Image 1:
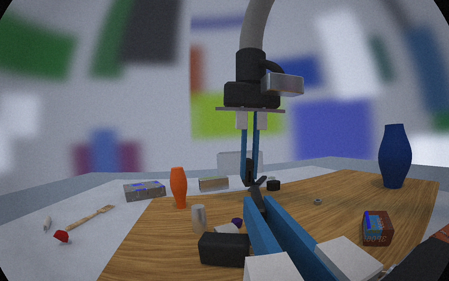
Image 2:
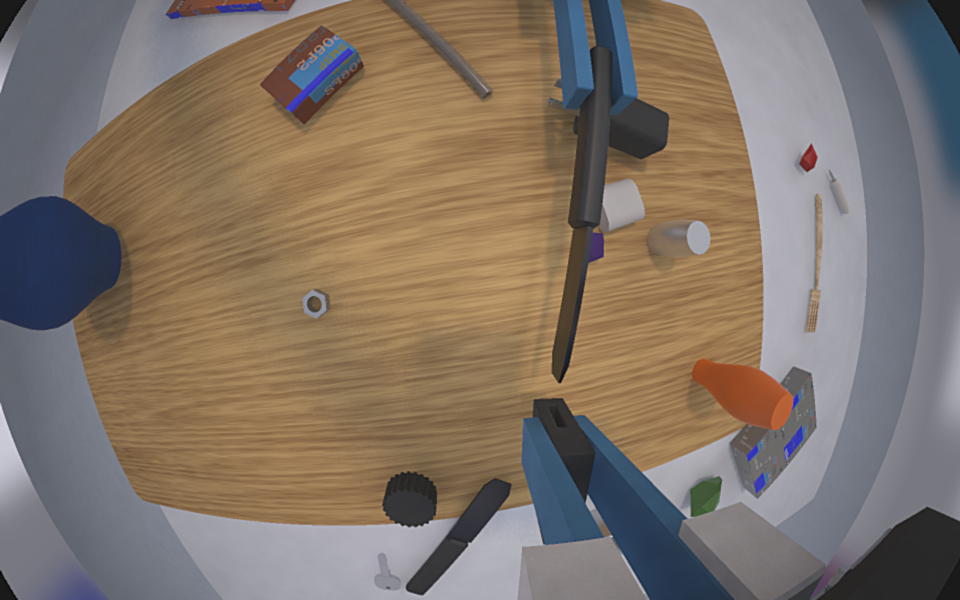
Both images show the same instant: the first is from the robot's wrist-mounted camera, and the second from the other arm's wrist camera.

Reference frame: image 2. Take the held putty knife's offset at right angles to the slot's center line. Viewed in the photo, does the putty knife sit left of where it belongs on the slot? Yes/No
Yes
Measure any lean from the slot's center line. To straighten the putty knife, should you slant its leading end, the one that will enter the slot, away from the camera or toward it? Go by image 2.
away
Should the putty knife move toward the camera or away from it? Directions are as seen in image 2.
toward
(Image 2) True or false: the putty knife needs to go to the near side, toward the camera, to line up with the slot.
True
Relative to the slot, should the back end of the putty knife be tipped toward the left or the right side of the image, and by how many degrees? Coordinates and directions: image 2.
Toward the left side, 8 degrees
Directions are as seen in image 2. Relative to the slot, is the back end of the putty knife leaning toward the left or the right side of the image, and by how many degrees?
Toward the right side, 8 degrees
